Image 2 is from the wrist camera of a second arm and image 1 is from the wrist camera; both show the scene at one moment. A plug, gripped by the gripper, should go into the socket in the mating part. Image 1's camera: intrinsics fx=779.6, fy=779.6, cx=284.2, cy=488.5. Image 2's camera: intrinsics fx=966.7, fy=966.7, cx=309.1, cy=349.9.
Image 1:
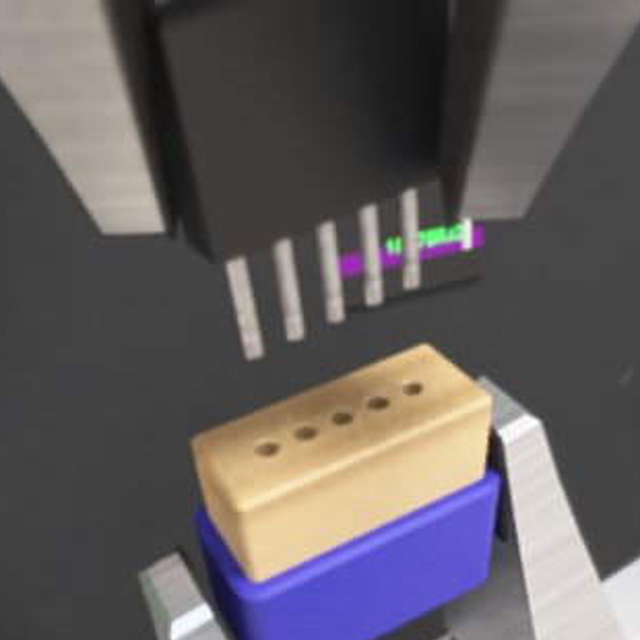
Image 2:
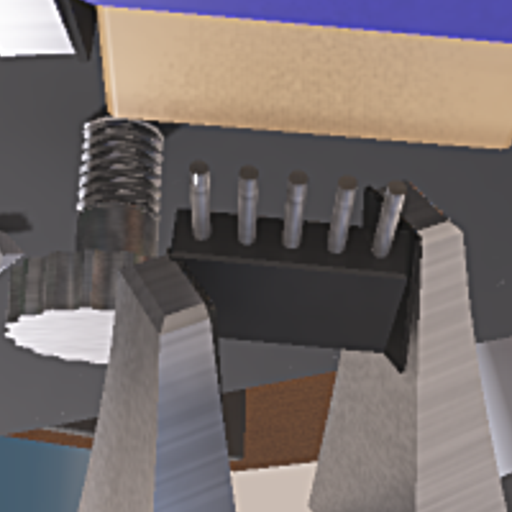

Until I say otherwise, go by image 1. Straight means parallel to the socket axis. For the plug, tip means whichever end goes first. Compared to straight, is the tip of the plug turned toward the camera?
Yes
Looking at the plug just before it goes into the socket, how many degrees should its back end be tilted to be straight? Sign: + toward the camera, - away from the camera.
+2°
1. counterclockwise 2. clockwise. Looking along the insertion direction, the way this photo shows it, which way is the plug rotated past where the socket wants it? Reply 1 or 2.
1
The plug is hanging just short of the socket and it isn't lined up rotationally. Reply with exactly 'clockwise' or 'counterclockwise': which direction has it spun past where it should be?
counterclockwise
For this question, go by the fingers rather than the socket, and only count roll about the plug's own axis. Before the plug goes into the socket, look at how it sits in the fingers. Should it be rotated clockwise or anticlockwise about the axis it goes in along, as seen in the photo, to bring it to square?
It should be rotated clockwise.
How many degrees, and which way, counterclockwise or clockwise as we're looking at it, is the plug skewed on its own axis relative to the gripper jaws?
30 degrees counterclockwise
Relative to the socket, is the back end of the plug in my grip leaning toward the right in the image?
No
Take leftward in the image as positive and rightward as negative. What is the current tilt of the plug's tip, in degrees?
-3°
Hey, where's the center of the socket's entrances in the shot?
(341, 416)
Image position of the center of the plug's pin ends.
(335, 317)
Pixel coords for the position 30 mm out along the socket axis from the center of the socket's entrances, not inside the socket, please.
(316, 11)
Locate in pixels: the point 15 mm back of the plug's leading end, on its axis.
(309, 106)
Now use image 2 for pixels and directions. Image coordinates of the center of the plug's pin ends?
(298, 178)
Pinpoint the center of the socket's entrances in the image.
(313, 76)
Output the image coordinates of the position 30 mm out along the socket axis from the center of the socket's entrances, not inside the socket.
(276, 325)
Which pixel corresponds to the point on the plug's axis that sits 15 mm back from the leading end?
(286, 284)
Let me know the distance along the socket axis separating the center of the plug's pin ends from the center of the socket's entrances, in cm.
0.97
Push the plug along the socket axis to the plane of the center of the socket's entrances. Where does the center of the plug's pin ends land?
(313, 76)
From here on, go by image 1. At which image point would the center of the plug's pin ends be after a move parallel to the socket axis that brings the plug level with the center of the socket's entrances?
(341, 416)
